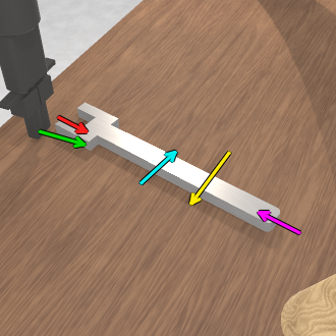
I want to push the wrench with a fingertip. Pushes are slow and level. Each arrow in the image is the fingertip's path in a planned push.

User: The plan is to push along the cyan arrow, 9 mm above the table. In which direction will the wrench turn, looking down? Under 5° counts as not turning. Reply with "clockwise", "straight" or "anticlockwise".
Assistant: anticlockwise
